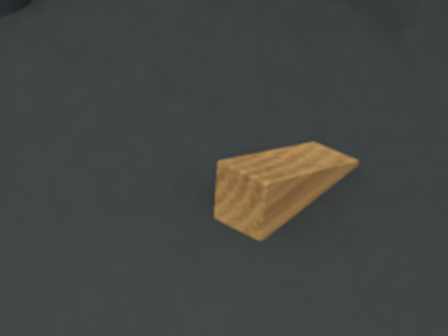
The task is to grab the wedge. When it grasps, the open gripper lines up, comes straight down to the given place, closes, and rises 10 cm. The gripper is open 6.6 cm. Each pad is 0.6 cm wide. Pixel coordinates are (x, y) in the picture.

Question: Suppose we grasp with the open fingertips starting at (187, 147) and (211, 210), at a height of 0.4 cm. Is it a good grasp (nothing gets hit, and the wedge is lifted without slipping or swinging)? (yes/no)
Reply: no
